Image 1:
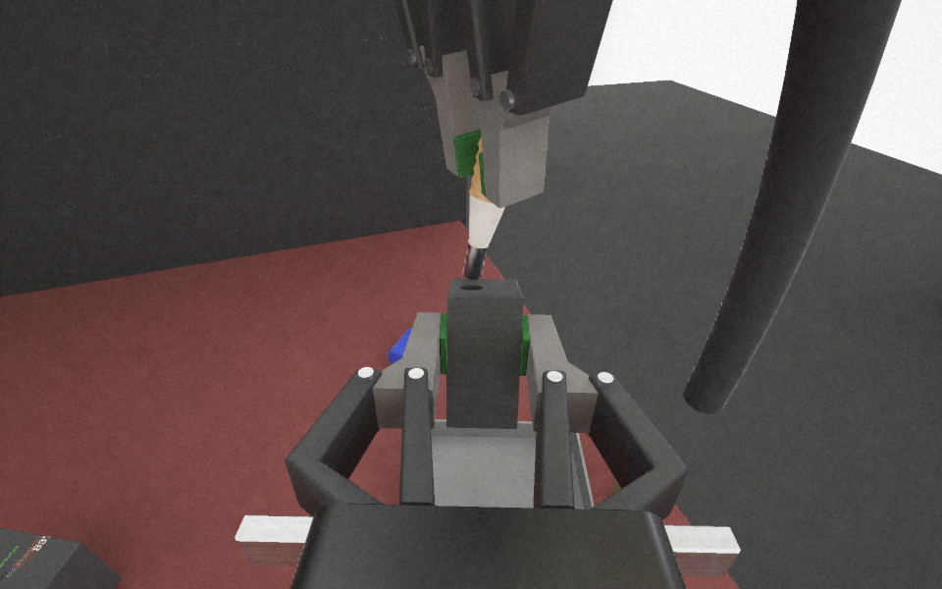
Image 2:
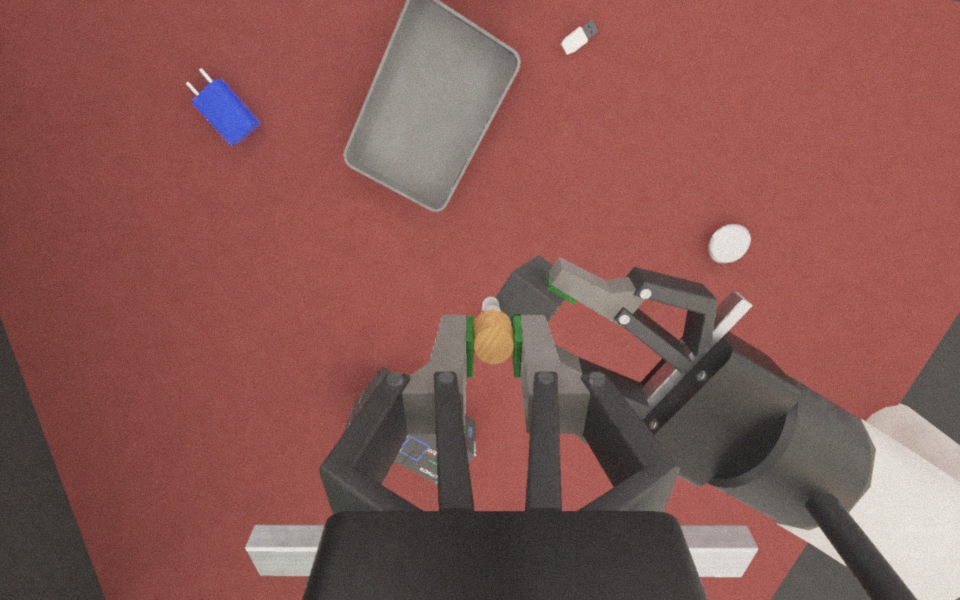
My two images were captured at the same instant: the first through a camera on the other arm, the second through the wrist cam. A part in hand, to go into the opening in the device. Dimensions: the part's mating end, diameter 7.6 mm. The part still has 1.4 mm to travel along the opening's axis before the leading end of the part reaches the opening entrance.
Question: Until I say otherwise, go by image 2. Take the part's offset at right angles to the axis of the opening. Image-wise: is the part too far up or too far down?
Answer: Too far up

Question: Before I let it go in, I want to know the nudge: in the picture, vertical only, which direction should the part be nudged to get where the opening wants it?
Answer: Down
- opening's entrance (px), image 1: [471, 287]
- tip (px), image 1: [471, 275]
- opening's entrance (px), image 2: [518, 323]
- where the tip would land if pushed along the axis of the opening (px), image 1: [471, 278]
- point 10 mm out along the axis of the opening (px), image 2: [512, 329]
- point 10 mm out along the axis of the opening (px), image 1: [471, 260]

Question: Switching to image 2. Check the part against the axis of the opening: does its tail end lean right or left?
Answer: right
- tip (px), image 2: [491, 304]
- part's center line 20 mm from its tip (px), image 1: [481, 229]
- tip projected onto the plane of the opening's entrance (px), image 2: [492, 303]
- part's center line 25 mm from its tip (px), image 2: [492, 321]
